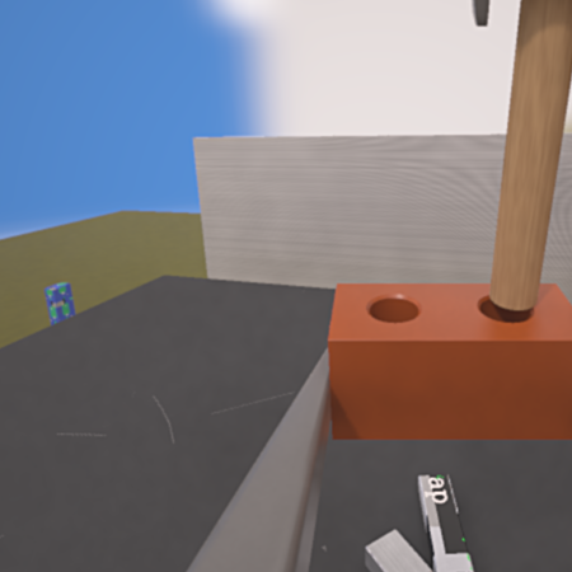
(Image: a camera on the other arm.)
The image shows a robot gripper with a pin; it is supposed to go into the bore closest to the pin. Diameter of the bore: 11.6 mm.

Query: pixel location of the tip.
[513, 296]

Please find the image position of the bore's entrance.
[505, 307]

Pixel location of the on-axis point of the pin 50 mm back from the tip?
[541, 76]

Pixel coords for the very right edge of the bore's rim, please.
[531, 311]

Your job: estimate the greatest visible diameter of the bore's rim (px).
52 px

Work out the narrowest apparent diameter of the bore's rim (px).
25 px

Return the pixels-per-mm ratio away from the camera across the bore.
2.2

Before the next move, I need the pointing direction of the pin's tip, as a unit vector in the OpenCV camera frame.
[0.01, 0.90, 0.43]

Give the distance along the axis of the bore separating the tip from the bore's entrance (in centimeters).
0.1 cm

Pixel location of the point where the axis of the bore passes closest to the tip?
[505, 303]

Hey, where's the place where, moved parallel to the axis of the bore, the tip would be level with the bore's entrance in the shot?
[512, 301]

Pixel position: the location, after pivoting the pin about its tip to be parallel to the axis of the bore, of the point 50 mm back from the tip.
[540, 75]

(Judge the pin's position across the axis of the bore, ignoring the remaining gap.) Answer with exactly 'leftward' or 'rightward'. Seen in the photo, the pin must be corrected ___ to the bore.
leftward

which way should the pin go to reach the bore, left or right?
left

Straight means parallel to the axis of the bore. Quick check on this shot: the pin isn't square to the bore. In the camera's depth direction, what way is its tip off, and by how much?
Away from the camera, 3°

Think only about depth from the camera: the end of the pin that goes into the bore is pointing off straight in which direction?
Away from the camera

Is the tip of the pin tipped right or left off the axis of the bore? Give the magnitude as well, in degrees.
0°

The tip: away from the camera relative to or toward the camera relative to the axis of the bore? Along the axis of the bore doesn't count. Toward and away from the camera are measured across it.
away

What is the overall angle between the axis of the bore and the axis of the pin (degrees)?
3°
